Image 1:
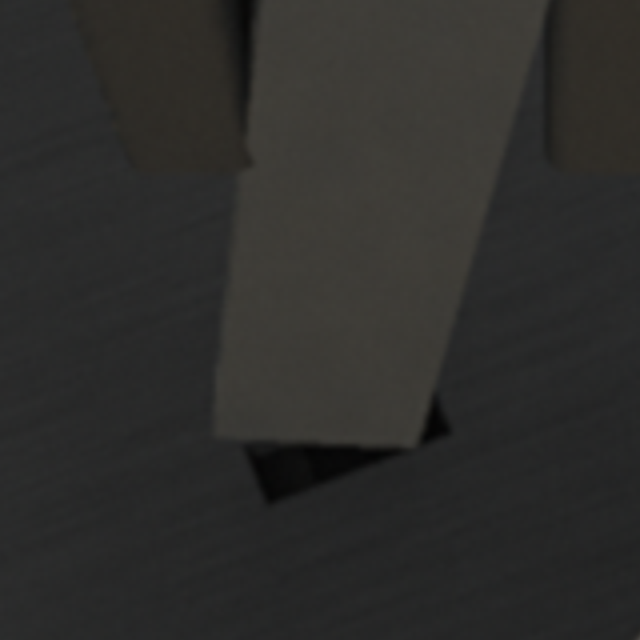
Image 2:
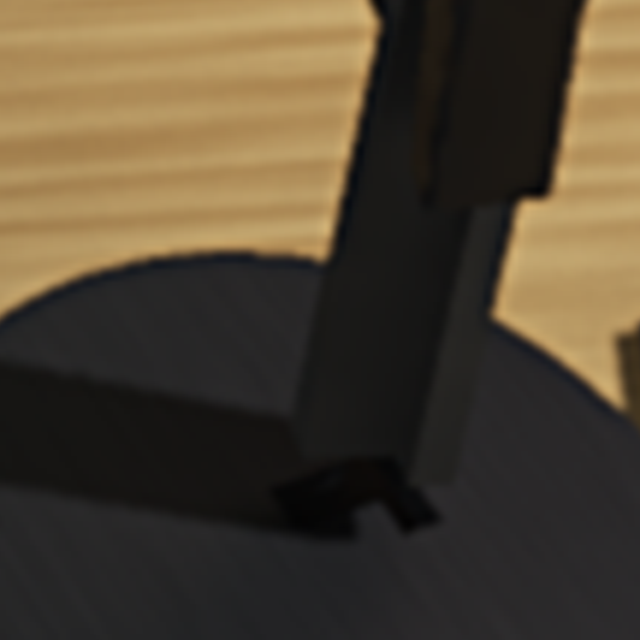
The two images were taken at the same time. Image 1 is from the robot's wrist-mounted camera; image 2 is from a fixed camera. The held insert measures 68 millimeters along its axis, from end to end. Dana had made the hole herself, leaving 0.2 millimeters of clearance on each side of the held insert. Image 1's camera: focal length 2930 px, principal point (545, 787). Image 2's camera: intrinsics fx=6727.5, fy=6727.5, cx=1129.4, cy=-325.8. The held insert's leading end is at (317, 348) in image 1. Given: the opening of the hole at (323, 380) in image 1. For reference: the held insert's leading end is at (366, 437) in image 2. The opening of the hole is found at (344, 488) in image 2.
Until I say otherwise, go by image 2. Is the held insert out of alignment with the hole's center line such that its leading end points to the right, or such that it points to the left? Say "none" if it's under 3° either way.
right

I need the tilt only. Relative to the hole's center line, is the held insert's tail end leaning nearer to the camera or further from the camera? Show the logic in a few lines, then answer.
If it were straight, the held insert would be seen about 43° from end-on
It's seen about 49° from end-on
Its tail end leans 49 - 43 = 6° further from the camera, so its leading end points nearer to the camera
Answer: further

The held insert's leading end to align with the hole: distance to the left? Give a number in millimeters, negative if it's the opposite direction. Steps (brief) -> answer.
Leading end at (366, 437), hole at (344, 488)
Gap along the axis ≈ 7.4 mm
Pushed straight in, it lands at (345, 487)
Its miss has a component of 0.7 px to the right
Scale that way ≈ 10.63 px/mm
Offset = 0.7 / 10.63 = 0.1 mm
Answer: +0.1

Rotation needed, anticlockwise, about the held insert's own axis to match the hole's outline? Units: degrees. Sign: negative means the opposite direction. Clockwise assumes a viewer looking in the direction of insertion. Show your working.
Across its leading end, its midline runs from (295, 440) to (436, 434)
Matched to the hole, that would run from (306, 458) to (425, 416)
So it's rolled about 22° clockwise
Answer: +22

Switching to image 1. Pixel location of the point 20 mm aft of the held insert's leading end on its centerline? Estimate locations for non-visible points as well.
(340, 223)

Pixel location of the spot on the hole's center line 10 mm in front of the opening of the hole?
(312, 334)

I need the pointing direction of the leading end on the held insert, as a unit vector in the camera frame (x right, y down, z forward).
[-0.15, 0.24, 0.96]

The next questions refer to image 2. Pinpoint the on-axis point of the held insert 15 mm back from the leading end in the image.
(393, 316)

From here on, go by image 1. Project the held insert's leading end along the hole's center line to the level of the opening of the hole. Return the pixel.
(325, 382)
